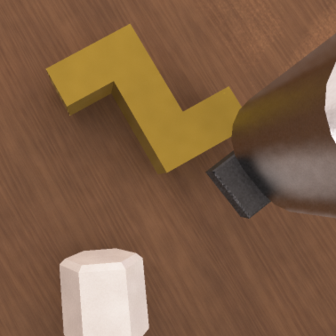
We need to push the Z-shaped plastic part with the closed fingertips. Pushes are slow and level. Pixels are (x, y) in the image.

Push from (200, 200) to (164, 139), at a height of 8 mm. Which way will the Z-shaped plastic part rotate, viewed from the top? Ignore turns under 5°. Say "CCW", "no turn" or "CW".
no turn
